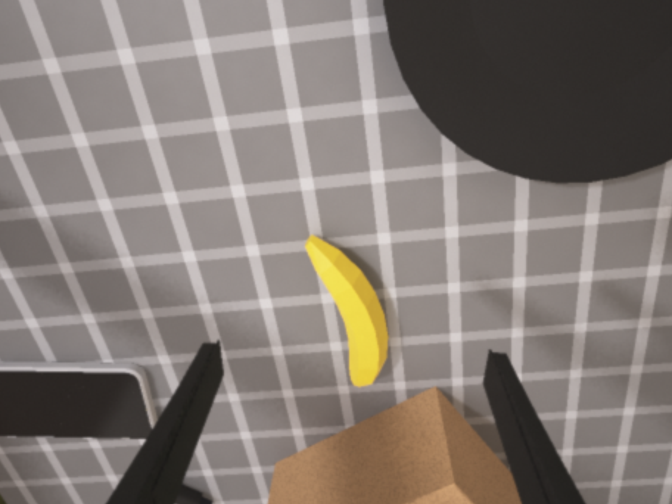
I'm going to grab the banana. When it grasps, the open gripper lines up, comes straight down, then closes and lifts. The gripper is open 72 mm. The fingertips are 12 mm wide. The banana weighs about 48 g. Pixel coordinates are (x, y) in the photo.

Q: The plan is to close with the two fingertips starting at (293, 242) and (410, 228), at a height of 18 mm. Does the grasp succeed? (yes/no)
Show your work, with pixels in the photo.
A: Way in: clear.
Between the pads: nothing. They close 11 mm short of it.
Answer: no
